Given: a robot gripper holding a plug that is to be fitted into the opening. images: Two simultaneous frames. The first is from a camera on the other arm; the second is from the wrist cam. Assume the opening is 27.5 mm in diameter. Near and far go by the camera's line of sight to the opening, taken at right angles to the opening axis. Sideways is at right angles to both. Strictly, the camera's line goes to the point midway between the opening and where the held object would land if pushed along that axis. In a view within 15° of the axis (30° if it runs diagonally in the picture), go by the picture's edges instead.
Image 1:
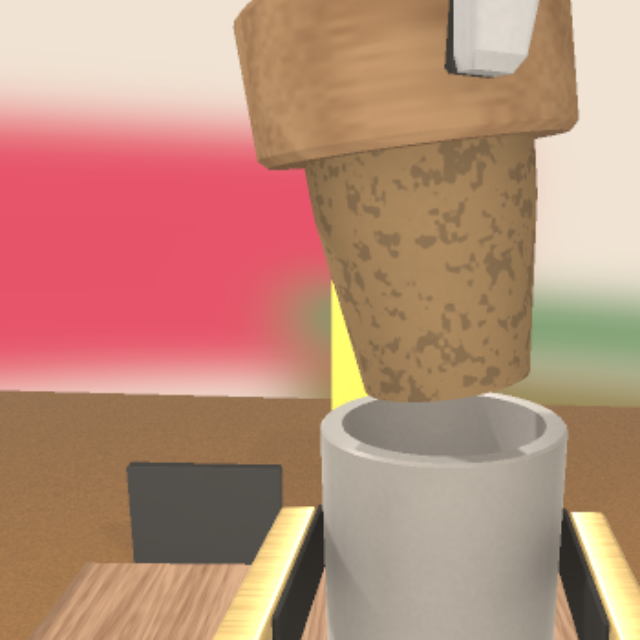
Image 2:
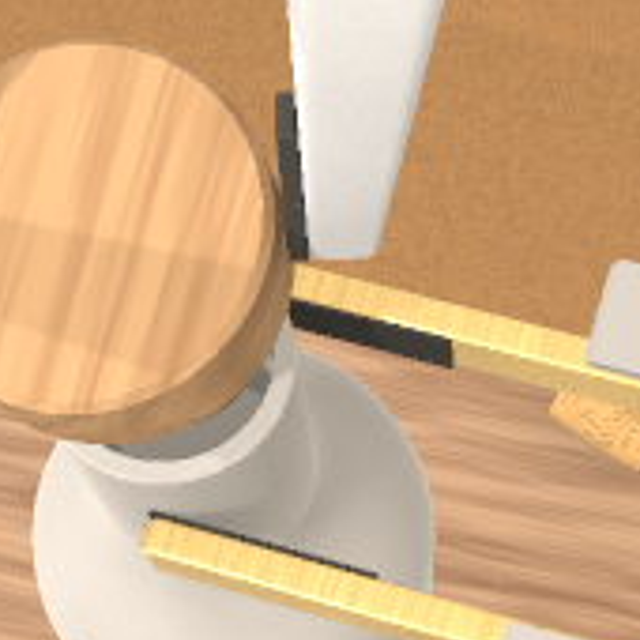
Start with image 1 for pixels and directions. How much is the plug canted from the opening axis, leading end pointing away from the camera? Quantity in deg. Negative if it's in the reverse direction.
-1
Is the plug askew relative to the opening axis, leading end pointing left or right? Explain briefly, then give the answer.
Leading end at x=447, y=378
30 mm back along its center line: x=417, y=135
If it were straight, that would be at x=451, y=133
The difference has a component of 34.7 px left
At about 8.41 px/mm, that's 34.7 / 8.41 = 4.1 mm
Its rear end leans asin(4.1 / 30) = 8° that way, so its leading end points right
=> right
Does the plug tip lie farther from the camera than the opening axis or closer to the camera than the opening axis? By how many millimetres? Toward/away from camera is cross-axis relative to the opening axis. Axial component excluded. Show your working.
Image 1: leading end at x=447, y=378, opening at x=444, y=420
Image 2: leading end at x=174, y=341, opening at x=165, y=358
Let g be the gap along the axis, d the offset away from image 1's camera, and s the offset to the right in image 1
s ≈ 0.3 mm
In image 1 it looks 5.5 mm out along the axis: 0.95 g + 0.31 d = 5.5
In image 2 it looks 1.7 mm across the axis (right is positive): -0.78 d + 0.63 s = 1.7
Solving: g = 6.4 mm, d = -1.9 mm
=> closer, 1.9 mm
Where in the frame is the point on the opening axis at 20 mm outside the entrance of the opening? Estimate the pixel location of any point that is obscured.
x=446, y=271
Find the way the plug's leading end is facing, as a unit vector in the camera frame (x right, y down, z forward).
[0.12, 0.95, 0.29]
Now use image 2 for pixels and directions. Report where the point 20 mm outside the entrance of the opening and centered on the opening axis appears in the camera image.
x=140, y=293
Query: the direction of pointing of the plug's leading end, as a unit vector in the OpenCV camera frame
[0.10, 0.16, 0.98]
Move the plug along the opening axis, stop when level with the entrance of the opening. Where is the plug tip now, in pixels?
x=181, y=360
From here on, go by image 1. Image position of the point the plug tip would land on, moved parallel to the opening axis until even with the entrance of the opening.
x=446, y=425
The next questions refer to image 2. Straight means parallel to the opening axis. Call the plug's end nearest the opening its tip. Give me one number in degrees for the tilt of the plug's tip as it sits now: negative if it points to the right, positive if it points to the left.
-6°
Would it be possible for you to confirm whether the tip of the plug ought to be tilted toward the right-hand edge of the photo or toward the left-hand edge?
It ought to be tilted toward the left-hand edge.
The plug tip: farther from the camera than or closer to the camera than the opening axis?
closer
